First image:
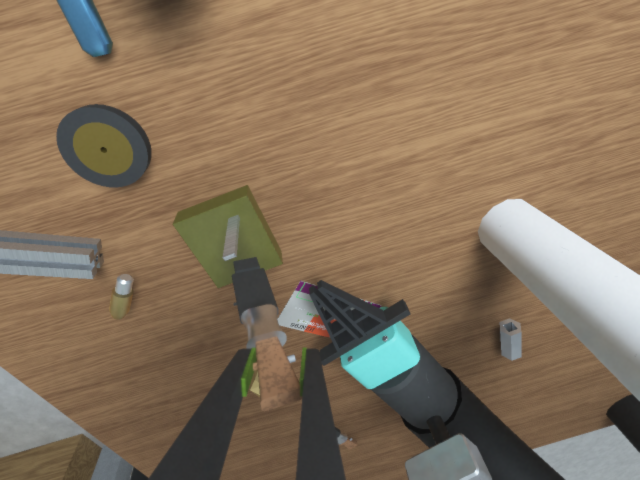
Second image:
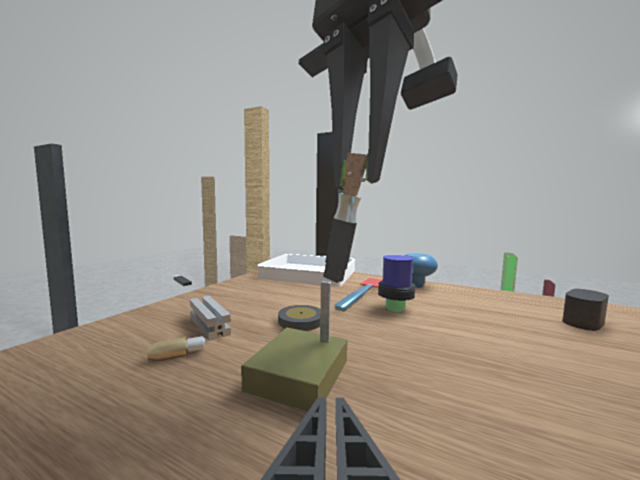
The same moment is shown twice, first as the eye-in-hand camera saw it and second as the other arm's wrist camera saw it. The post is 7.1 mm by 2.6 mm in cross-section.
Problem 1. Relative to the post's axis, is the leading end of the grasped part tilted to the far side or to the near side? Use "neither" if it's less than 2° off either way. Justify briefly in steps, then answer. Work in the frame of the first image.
If it were straight, the grasped part would be seen about 37° from end-on
It's seen about 33° from end-on
Its back end leans 37 - 33 = 4° to the near side, so its leading end points to the far side
Answer: Far side
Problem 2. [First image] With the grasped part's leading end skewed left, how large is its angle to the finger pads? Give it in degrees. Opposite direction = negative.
19
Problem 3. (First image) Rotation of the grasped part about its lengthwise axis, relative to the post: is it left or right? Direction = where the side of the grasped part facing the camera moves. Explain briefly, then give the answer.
Across its leading end, its midline runs from (234, 267) to (257, 262)
Matched to the post, that would run from (235, 270) to (256, 259)
So it's rolled about 19° right
Answer: Right
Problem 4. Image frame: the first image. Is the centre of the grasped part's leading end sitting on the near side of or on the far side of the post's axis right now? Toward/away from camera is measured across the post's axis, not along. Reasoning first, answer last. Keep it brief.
The first image: leading end at (245, 265), post at (229, 257)
The second image: leading end at (333, 279), post at (325, 281)
Let g be the gap along the axis, d the offset away from the first image's camera, and s the offset to the right in the first image
s ≈ 9.0 mm
In the first image it looks 3.0 mm out along the axis: 0.58 g + 0.81 d - 0.03 s = 3.0
In the second image it looks 1.9 mm out along the axis: 0.96 g - 0.17 d - 0.2 s = 1.9
Solving: g = 4.1 mm, d = 1.1 mm
Answer: Far side
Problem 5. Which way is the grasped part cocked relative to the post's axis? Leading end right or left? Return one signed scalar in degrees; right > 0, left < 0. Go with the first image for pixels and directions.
-9
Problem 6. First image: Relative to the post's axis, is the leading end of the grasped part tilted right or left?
Left
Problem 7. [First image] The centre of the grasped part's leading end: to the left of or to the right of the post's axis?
Right
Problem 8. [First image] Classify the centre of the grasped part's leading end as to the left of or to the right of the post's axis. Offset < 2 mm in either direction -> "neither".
Right
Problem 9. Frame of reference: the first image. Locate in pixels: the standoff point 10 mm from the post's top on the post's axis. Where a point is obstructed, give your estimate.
(228, 269)
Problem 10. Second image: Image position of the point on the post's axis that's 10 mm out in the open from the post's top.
(326, 268)
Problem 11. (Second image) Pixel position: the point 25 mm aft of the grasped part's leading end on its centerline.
(340, 244)
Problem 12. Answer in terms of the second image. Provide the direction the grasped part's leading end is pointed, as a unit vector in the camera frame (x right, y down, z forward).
[-0.18, 0.96, 0.19]
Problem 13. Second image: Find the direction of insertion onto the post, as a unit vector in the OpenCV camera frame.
[-0.02, 0.99, 0.12]
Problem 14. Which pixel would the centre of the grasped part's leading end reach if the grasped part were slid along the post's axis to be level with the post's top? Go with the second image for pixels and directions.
(332, 284)
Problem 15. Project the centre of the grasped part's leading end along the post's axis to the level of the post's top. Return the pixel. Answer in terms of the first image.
(246, 260)
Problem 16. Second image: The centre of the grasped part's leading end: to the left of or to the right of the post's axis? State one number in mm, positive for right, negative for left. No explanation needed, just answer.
5.0
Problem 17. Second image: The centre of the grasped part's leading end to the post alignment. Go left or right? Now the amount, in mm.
5.0 mm left
